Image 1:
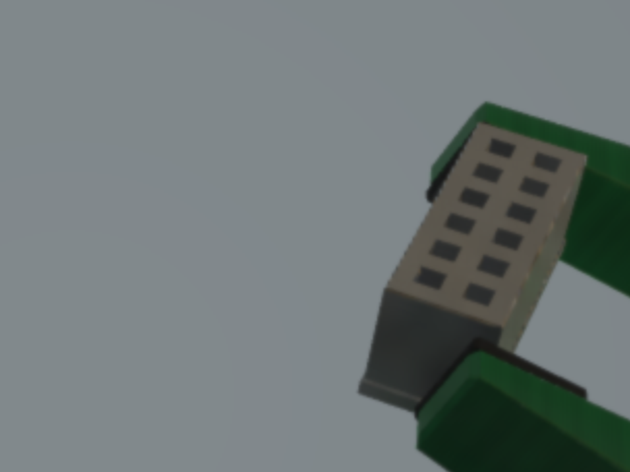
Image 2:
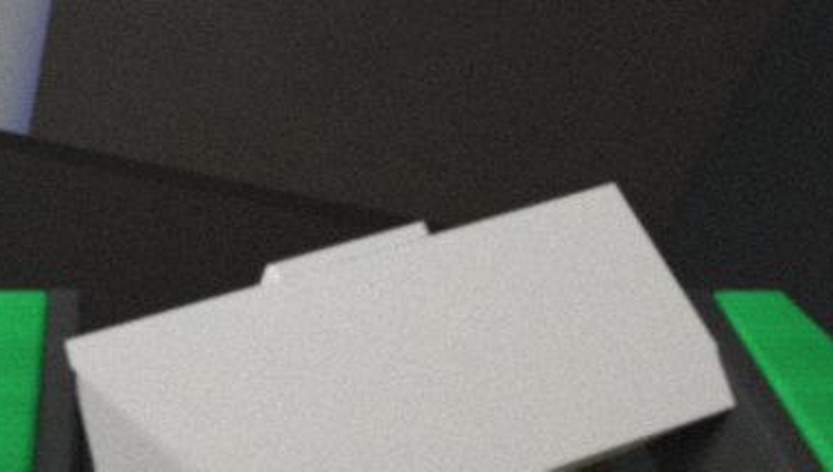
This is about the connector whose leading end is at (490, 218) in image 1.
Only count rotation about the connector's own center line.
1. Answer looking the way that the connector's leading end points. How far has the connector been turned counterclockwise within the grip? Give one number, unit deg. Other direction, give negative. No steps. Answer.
16

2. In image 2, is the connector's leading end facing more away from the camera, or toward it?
away
